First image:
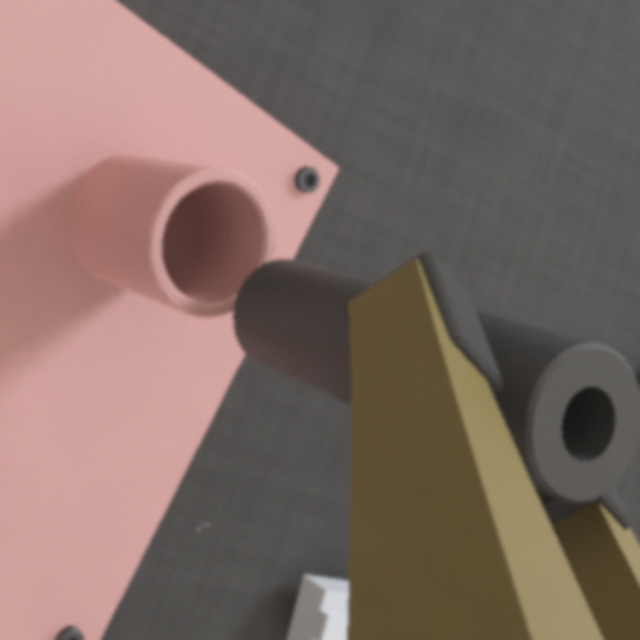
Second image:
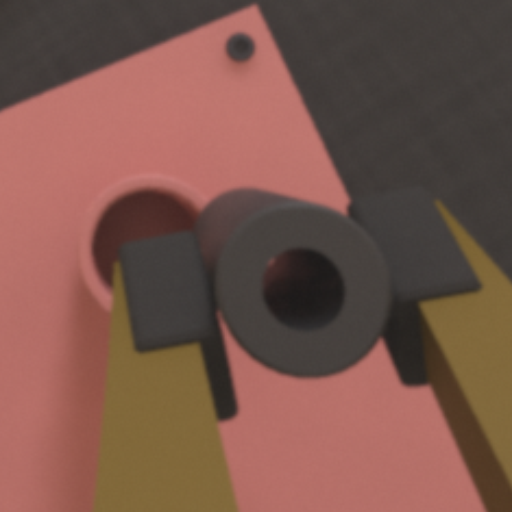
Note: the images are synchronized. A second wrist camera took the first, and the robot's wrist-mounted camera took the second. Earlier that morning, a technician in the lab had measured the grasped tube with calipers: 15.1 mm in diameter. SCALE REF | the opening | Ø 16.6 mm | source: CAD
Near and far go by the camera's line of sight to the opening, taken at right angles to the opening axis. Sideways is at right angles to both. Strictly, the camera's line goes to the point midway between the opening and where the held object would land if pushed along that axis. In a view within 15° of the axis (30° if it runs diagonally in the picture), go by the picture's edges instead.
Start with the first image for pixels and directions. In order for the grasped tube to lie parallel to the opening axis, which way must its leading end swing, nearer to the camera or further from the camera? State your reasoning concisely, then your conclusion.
Leading end at (280, 312)
50 mm back along its center line: (544, 408)
If it were straight, that would be at (561, 412)
The difference has a component of 17.1 px nearer to the camera
At about 6.97 px/mm, that's 17.1 / 6.97 = 2.5 mm
Its rear end leans asin(2.5 / 50) = 3° that way, so its leading end points further from the camera
Answer: nearer

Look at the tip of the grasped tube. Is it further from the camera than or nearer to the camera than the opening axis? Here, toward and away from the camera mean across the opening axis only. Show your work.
Leading end at (280, 312), opening at (215, 243)
Gap along the axis ≈ 4.0 mm
Pushed straight in, it lands at (264, 307)
Its miss has a component of 64.7 px further from the camera
Scale that way ≈ 5.94 px/mm
Offset = 64.7 / 5.94 = 10.9 mm
Answer: further

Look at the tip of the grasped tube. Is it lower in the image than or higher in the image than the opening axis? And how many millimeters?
lower, 6.4 mm
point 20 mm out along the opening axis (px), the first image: (299, 267)
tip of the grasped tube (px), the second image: (249, 245)
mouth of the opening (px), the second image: (152, 251)
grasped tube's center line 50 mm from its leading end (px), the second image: (295, 282)
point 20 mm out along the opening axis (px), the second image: (160, 259)
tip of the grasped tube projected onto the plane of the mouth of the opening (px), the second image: (245, 244)

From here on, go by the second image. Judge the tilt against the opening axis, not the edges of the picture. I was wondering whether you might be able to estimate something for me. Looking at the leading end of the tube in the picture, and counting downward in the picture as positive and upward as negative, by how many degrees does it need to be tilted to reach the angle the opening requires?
+2°

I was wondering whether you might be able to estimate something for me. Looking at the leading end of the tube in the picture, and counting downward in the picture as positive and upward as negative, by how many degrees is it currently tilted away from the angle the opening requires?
-2°
